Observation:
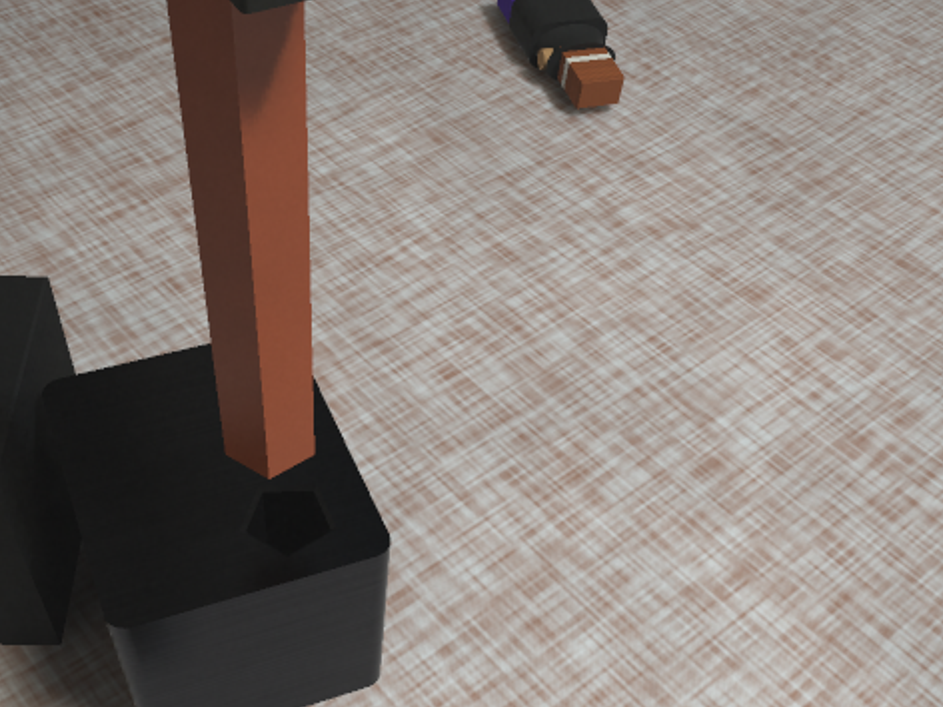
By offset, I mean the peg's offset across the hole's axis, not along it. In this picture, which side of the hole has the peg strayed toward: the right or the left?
It has strayed toward the left.
